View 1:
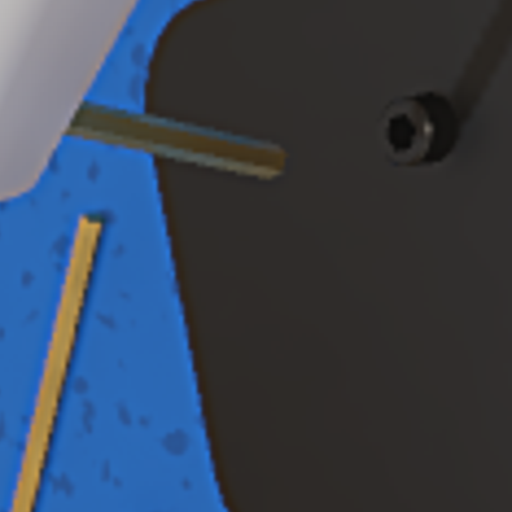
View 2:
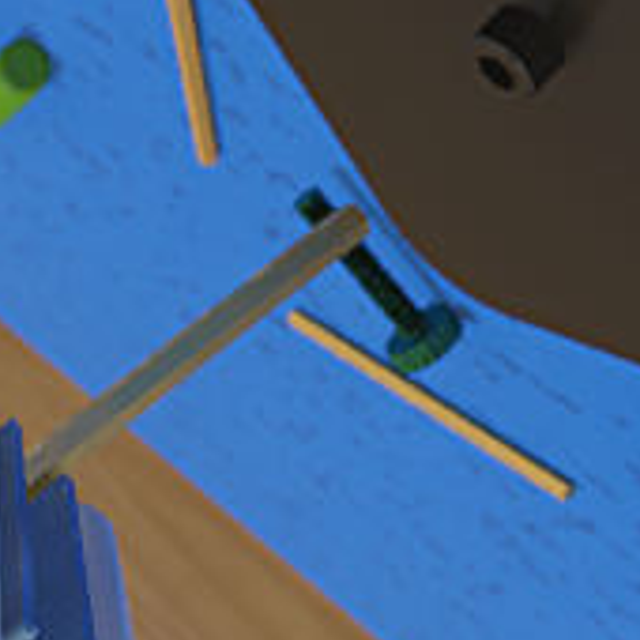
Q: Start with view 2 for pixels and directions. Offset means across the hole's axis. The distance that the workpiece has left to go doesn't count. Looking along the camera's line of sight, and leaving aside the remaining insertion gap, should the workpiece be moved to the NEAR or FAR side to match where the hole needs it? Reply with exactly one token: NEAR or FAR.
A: NEAR
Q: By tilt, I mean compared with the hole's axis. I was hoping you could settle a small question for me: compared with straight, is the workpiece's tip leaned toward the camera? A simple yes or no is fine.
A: No
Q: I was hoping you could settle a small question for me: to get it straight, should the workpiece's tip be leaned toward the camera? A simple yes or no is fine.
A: Yes
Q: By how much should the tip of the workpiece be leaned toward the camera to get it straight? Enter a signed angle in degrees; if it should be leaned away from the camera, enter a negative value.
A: 16°
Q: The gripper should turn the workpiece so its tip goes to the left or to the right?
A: So the tip goes to the left.
